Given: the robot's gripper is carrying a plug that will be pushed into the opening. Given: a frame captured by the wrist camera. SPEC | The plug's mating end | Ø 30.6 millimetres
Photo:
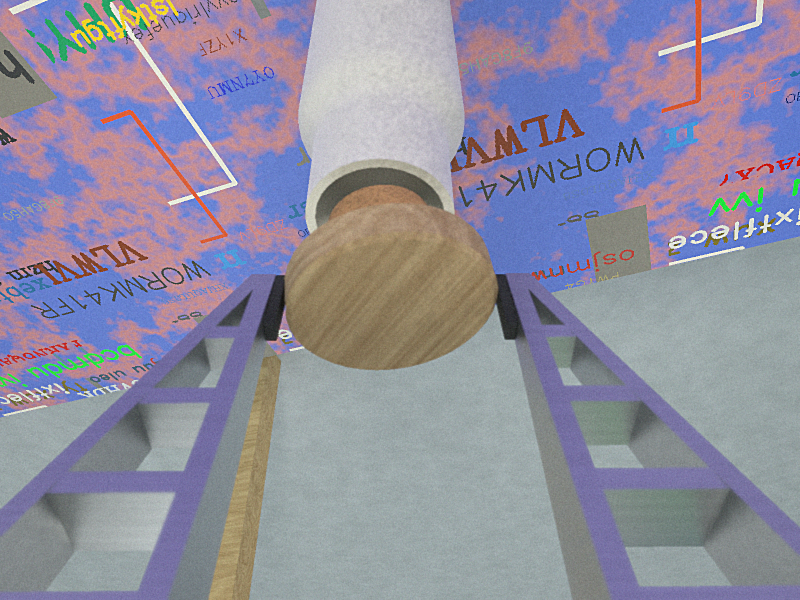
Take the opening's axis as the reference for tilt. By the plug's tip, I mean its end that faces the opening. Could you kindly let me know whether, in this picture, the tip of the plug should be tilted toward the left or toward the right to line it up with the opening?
The tip should be tilted toward the right.
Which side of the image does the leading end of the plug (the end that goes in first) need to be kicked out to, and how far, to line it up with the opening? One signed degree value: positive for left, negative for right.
-7°
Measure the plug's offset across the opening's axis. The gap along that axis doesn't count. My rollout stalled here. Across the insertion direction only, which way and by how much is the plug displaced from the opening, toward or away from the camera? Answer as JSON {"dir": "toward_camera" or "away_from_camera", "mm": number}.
{"dir": "toward_camera", "mm": 6}
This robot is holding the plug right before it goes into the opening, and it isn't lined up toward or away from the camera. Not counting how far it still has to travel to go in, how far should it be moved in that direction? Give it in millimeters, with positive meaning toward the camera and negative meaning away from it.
-6 mm
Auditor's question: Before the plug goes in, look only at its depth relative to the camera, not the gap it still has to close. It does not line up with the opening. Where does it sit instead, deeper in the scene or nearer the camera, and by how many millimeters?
Nearer the camera, 6 mm
